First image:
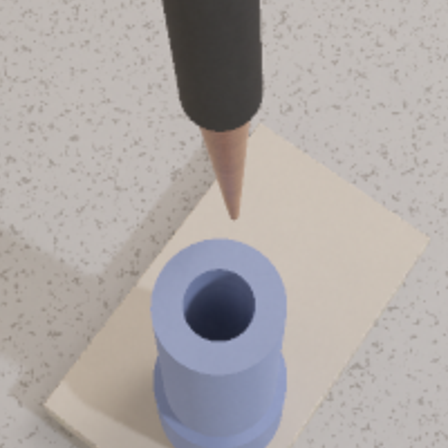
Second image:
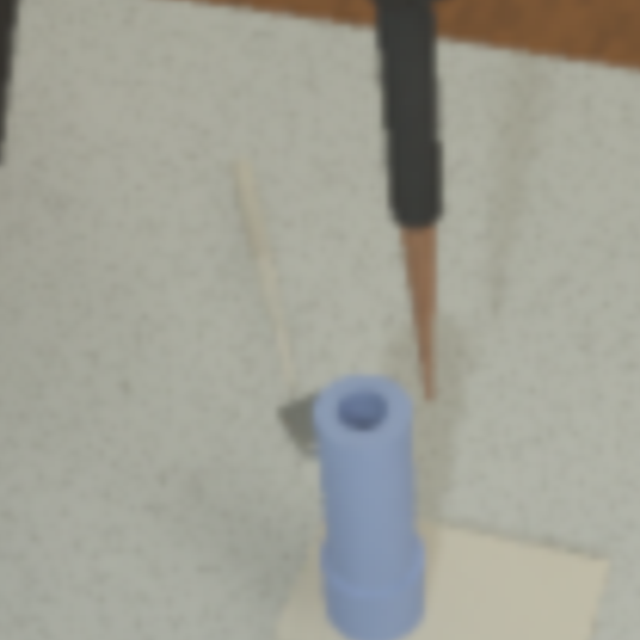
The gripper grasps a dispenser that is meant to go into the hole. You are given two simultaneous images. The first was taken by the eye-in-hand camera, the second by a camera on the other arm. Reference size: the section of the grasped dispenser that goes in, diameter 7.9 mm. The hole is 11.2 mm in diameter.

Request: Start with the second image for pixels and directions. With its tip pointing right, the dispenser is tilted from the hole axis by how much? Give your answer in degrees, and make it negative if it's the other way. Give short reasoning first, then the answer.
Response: Tip at [429, 400]
50 mm back along its center line: [417, 222]
If it were straight, that would be at [427, 227]
The difference has a component of 8.8 px left
At about 5.24 px/mm, that's 8.8 / 5.24 = 1.7 mm
Its top leans asin(1.7 / 50) = 2° that way, so its tip points right
Answer: 2

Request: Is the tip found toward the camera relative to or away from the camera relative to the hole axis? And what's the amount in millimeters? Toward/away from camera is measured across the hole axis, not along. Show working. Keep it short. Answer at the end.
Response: The second image: tip at [429, 400], hole at [362, 410]
The first image: tip at [234, 215], hole at [219, 305]
Let g be the gap along the axis, d the offset away from the second image's camera, and s the offset to the right in the second image
s ≈ 14.2 mm
In the second image it looks 1.3 mm out along the axis: 0.65 g + 0.76 d - 0.03 s = 1.3
In the first image it looks 2.6 mm across the axis (right is positive): -0.95 d + 0.32 s = 2.6
Solving: g = 0.3 mm, d = 2.0 mm
Answer: Away, 2.0 mm

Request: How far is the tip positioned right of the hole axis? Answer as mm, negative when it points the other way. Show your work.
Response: Tip at [429, 400], hole at [362, 410]
Gap along the axis ≈ 0.2 mm
Pushed straight in, it lands at [429, 400]
Its miss has a component of 66.9 px right
Scale that way ≈ 4.71 px/mm
Offset = 66.9 / 4.71 = 14.2 mm
Answer: 14.2

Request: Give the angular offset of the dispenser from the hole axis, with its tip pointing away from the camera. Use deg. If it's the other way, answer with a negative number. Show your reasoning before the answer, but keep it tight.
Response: Tip at [429, 400]
50 mm back along its center line: [417, 222]
If it were straight, that would be at [427, 227]
The difference has a component of 4.9 px away from the camera
At about 3.54 px/mm, that's 4.9 / 3.54 = 1.4 mm
Its top leans asin(1.4 / 50) = 2° that way, so its tip points toward the camera
Answer: -2

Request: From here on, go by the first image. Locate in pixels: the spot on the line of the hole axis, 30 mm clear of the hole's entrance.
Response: [218, 247]

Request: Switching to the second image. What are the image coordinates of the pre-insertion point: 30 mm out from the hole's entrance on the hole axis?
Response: [356, 311]

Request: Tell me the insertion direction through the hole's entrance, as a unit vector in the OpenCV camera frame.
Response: [-0.01, 0.77, 0.64]

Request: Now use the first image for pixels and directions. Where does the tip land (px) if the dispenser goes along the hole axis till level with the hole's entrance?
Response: [234, 215]
